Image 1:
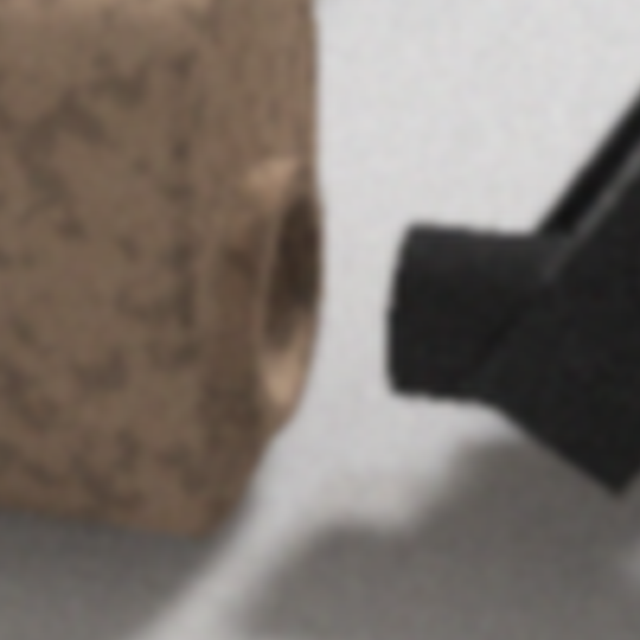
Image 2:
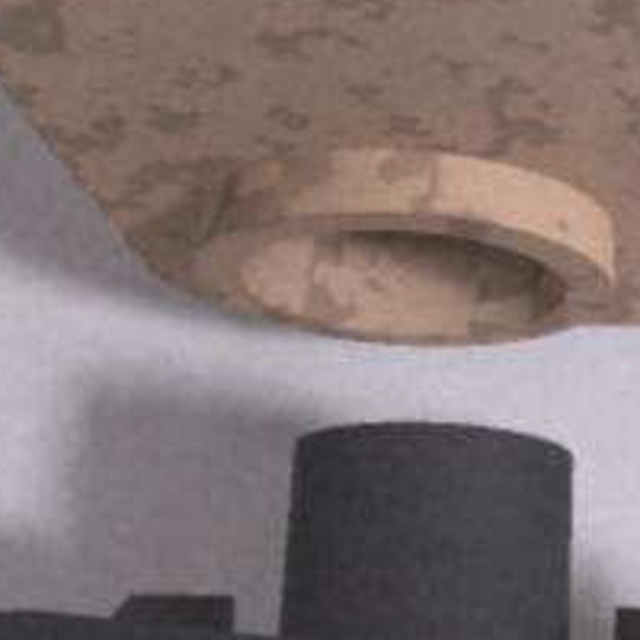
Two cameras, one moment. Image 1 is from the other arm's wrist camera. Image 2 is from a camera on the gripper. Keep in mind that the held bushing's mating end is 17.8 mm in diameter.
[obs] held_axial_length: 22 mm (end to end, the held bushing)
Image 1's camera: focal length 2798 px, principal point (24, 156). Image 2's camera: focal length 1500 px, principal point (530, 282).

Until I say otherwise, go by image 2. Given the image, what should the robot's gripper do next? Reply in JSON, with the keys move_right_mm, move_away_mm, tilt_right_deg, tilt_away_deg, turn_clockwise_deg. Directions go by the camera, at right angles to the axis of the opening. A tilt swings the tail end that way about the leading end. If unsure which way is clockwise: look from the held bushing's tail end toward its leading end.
{"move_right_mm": -2.5, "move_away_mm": -0.7, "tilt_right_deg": 0, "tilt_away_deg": 0, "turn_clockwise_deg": 0}
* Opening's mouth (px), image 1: (292, 298)
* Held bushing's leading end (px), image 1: (404, 308)
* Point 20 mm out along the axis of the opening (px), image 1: (490, 321)
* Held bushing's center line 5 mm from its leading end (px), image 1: (454, 314)
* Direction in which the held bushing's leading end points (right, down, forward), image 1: [-0.94, -0.09, 0.34]
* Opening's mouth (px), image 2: (405, 287)
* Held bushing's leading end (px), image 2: (434, 454)
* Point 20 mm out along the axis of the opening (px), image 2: (387, 595)
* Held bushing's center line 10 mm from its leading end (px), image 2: (426, 613)
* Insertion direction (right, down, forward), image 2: [0.03, -0.95, 0.32]
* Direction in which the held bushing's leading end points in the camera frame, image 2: [0.03, -0.95, 0.32]
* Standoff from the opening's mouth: 10.9 mm
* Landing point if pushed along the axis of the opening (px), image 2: (443, 293)
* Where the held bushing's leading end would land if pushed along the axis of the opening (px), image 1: (299, 296)
